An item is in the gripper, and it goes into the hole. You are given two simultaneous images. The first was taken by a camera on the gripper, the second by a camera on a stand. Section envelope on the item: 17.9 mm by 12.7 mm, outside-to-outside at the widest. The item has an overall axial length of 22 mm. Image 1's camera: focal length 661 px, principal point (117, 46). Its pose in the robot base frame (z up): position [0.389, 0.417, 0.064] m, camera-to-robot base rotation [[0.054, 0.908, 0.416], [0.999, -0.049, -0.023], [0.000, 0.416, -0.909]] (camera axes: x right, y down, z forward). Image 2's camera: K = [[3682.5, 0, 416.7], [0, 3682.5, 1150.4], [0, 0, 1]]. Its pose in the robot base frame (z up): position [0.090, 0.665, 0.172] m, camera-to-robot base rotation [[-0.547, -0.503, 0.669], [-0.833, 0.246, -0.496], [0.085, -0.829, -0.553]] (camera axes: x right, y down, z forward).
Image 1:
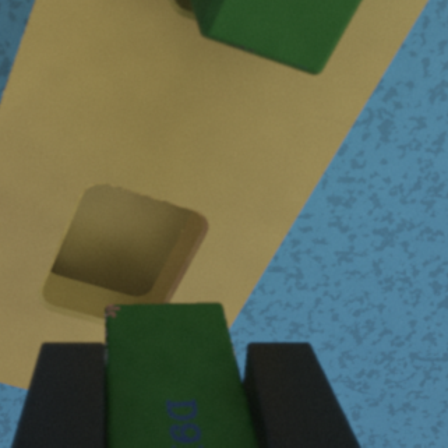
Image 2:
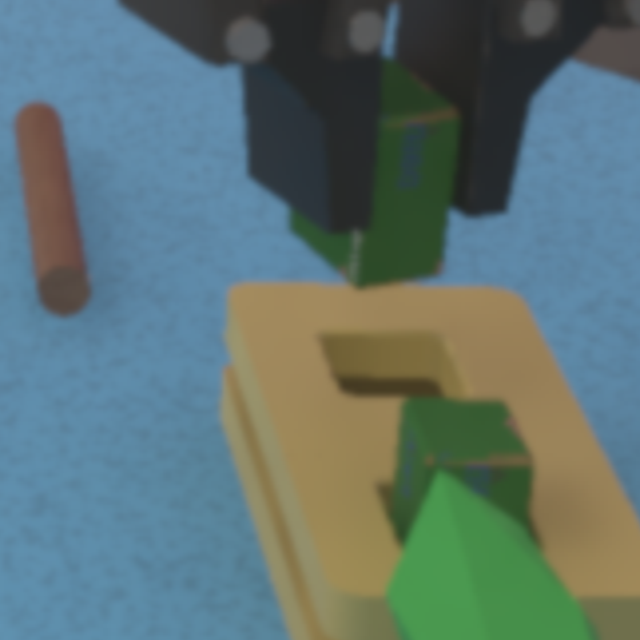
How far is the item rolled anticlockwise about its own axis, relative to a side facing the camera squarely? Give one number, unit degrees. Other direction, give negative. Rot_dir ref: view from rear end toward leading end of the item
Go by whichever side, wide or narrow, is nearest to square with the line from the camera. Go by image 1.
-6
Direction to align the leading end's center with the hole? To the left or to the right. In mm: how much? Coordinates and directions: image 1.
4 mm left
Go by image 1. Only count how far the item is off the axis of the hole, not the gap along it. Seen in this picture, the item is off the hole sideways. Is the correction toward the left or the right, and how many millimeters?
Toward the left, 4 mm
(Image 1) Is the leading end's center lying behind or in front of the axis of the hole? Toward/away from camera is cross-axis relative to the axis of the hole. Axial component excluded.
behind
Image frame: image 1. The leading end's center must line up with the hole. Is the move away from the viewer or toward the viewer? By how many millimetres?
2 mm toward
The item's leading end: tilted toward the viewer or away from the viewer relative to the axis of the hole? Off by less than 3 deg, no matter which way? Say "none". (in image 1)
away
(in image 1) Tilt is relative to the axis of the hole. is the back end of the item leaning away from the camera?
no
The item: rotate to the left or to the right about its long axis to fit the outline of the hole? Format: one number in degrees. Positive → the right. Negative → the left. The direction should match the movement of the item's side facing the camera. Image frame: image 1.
20
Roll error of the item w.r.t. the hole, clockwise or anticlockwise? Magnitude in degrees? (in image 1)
20 deg anticlockwise
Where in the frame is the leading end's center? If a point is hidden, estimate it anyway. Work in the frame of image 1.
(161, 362)
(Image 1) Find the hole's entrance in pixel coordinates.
(120, 262)
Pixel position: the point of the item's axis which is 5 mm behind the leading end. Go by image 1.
(166, 400)
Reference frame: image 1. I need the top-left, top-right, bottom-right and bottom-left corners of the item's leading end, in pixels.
(111, 305), (214, 302), (207, 416), (112, 418)
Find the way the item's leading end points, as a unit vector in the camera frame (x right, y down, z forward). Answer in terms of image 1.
[-0.03, -0.34, 0.94]
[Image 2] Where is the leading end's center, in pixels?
(364, 255)
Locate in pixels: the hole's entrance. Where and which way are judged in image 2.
(393, 363)
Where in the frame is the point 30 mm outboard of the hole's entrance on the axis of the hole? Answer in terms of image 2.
(413, 128)
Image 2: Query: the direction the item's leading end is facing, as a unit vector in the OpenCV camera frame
[-0.10, 0.78, 0.62]
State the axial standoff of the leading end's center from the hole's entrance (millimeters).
14
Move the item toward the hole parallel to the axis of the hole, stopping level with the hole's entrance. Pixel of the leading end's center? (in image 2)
(355, 362)
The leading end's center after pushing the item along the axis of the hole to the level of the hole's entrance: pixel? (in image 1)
(155, 272)
